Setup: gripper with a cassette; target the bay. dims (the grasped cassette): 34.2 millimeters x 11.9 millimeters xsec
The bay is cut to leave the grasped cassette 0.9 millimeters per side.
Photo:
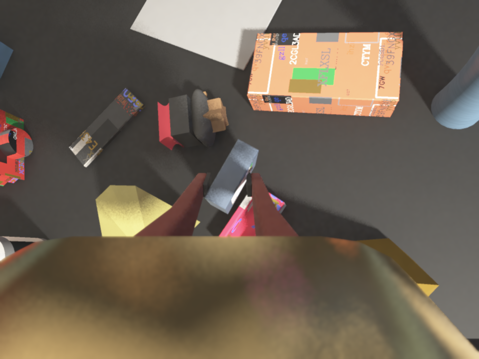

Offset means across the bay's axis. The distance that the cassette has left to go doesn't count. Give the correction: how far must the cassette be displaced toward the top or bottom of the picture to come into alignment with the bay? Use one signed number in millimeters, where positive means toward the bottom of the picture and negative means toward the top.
+23.2 mm

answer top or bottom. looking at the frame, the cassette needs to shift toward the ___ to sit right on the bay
bottom

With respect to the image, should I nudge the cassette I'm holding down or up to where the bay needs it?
down

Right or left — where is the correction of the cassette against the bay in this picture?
Right

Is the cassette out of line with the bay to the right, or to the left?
left

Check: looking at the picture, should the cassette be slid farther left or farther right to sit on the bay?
Farther right

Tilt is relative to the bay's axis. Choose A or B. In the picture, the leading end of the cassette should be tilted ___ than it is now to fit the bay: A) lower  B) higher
A

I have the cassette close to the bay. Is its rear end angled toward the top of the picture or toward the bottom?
Bottom

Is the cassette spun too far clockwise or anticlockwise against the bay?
anticlockwise

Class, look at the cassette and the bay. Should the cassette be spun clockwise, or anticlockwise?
clockwise

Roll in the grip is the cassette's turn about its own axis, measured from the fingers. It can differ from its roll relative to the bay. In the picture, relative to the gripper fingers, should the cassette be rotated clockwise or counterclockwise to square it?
It should be rotated counterclockwise.

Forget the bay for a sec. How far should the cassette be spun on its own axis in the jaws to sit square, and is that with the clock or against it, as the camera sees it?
29 degrees against the clock

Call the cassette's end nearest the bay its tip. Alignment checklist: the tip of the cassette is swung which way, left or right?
left

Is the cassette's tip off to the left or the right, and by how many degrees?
The left, 13°

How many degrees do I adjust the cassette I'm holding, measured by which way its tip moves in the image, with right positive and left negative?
13°
